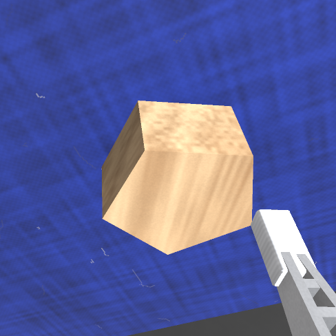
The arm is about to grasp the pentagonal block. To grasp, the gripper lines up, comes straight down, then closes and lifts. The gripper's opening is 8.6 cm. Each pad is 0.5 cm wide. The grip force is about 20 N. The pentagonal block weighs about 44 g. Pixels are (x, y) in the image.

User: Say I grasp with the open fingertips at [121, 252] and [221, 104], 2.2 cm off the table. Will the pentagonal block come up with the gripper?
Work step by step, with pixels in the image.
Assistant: Way in: clear.
The fingers overlap it by 0.8 cm from their tips.
Width at the pads: 5.1 cm
Once gripped, the pads press on it about 20° from head-on.
Weight: about 44 g
Center of mass: [177, 177], 0.6 cm horizontally from the middle of where it's gripped
The pads can hold that.
Answer: Yes
